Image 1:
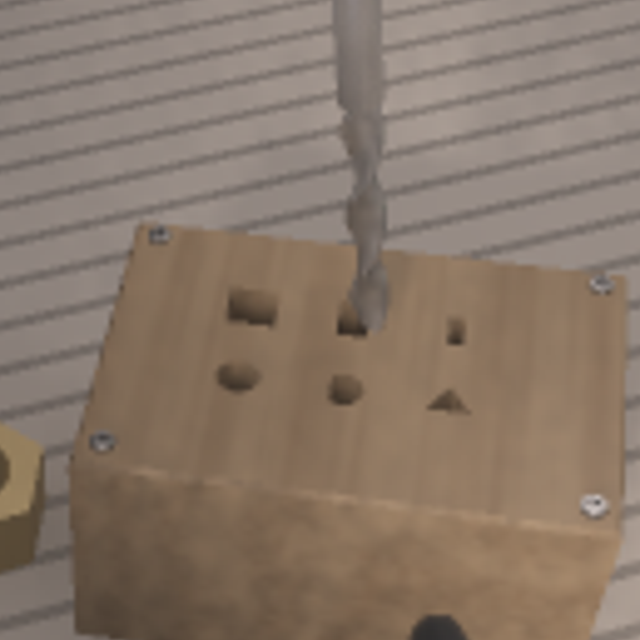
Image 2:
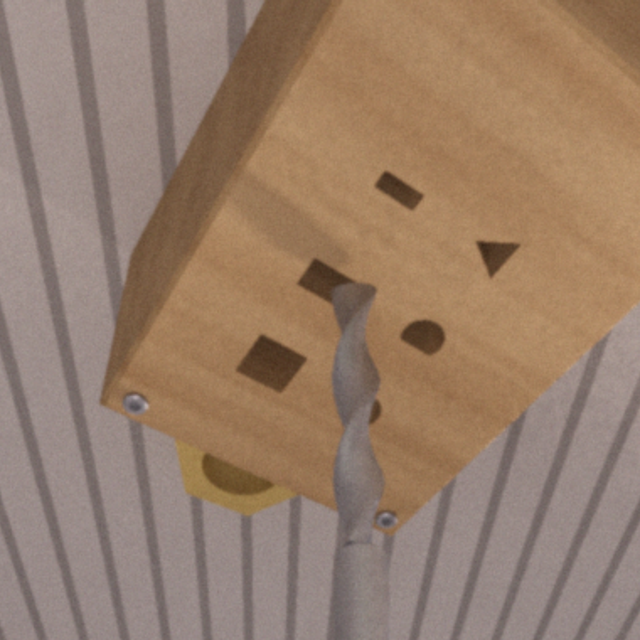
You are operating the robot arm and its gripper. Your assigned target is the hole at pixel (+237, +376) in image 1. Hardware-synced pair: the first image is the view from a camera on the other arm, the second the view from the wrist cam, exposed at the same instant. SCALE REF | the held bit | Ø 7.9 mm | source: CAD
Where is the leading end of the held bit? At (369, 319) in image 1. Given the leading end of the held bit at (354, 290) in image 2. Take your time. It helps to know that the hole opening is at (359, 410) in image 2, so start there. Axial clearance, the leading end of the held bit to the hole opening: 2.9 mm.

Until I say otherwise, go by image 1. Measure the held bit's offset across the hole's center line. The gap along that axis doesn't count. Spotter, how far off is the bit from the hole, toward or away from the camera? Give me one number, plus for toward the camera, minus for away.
-15.9 mm
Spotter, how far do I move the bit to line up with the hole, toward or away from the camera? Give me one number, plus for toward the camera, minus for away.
+15.9 mm
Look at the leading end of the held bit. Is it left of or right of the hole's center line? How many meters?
0.0240 m right
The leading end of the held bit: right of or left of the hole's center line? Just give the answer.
right
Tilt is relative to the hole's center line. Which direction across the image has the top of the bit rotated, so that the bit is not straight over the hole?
Left
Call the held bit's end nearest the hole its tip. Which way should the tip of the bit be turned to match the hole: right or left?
Left
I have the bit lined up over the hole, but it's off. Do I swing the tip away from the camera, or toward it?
Toward the camera.
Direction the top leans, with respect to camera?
Toward the camera.
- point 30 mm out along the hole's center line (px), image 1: (246, 251)
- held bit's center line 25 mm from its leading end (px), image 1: (365, 222)
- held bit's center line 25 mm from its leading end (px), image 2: (356, 407)
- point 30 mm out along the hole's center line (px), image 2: (362, 524)
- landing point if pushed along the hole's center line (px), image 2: (353, 280)
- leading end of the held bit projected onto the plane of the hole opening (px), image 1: (367, 330)
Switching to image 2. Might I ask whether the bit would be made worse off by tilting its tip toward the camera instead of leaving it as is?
Yes
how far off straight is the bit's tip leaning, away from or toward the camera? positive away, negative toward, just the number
-9°
